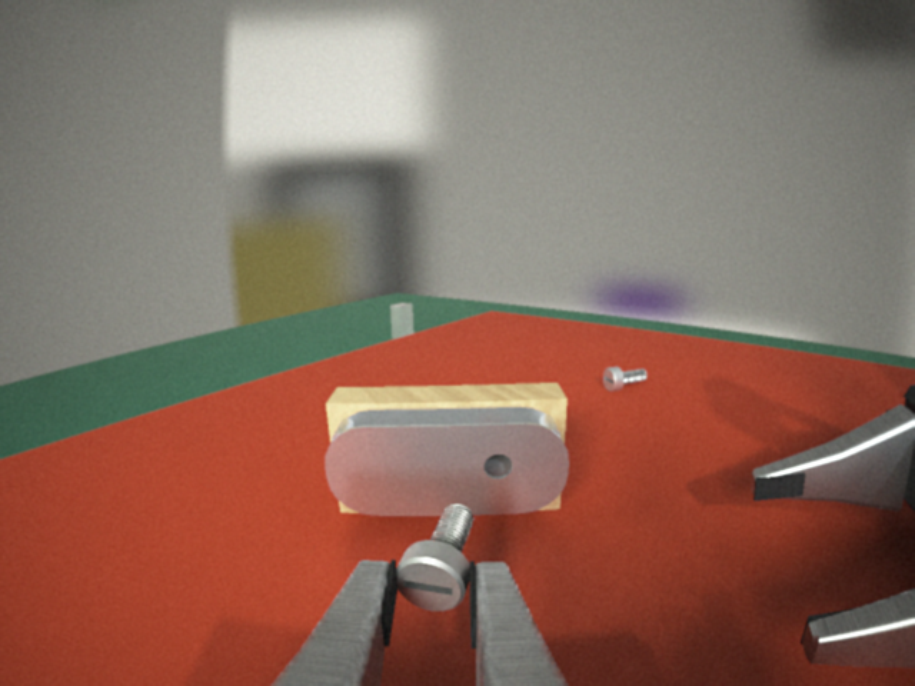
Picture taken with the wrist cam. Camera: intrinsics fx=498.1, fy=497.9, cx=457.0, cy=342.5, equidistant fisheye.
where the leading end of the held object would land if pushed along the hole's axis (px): (458, 449)
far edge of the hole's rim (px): (499, 479)
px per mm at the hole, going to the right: 3.1
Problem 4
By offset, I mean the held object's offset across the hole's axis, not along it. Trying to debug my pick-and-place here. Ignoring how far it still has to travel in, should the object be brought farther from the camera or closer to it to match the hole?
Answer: Farther
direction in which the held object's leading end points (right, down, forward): [0.23, -0.24, 0.94]
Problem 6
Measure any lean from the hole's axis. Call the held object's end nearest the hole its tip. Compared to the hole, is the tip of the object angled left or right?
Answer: Right.
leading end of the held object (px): (458, 516)
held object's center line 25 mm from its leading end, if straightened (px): (458, 582)
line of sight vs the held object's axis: 36.3°
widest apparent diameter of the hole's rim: 29 px
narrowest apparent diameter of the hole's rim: 25 px
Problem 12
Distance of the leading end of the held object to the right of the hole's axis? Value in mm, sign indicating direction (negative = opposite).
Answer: -12.3
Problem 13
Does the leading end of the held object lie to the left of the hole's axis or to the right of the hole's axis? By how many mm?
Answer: left, 12.3 mm
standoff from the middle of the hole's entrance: 38.2 mm
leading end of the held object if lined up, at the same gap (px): (509, 536)
